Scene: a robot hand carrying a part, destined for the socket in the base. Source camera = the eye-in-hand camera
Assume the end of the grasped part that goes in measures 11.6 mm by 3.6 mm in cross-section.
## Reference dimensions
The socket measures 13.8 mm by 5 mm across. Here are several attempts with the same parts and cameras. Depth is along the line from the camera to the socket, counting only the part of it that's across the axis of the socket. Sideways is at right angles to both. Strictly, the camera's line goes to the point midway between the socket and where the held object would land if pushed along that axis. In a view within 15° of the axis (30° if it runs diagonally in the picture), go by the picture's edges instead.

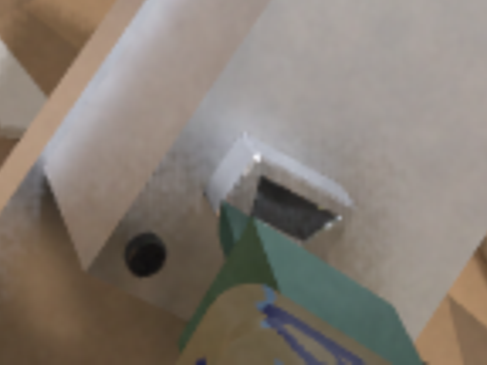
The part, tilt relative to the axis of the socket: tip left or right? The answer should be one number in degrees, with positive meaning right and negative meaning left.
6
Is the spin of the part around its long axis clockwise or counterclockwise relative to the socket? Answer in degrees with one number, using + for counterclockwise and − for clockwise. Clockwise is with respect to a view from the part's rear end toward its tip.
2
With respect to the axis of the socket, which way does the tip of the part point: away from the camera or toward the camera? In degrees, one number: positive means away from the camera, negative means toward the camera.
18
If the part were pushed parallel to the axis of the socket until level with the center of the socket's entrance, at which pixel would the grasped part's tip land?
(232,200)

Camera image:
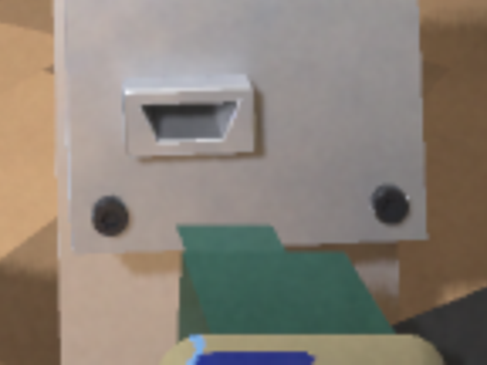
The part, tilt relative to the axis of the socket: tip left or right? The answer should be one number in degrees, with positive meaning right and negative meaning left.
-4
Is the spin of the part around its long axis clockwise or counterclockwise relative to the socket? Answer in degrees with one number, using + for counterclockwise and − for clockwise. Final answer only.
-5
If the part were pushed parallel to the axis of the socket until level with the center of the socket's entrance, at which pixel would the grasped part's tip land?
(190,135)

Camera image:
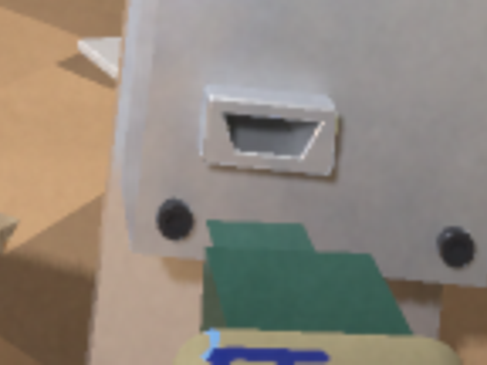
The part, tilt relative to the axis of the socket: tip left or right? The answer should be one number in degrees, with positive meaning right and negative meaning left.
0
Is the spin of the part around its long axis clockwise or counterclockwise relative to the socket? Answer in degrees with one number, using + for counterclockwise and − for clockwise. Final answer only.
3
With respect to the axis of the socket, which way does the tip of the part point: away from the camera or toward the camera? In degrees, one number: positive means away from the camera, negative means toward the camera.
0
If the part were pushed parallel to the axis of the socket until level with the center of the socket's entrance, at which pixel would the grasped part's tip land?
(218,140)

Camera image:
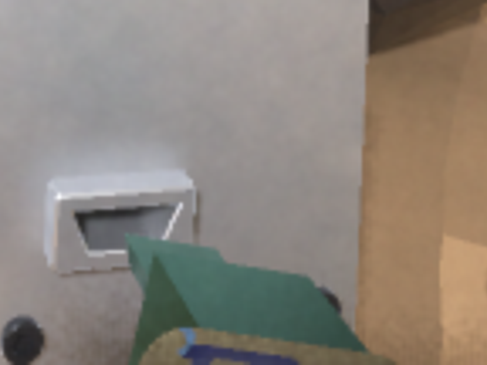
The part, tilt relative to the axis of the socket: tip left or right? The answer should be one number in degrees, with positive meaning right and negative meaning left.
1
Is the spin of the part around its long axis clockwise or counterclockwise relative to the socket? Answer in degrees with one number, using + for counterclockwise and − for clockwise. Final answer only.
-12
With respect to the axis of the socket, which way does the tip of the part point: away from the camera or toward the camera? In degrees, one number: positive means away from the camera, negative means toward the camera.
3
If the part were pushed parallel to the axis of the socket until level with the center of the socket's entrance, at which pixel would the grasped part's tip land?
(141,216)
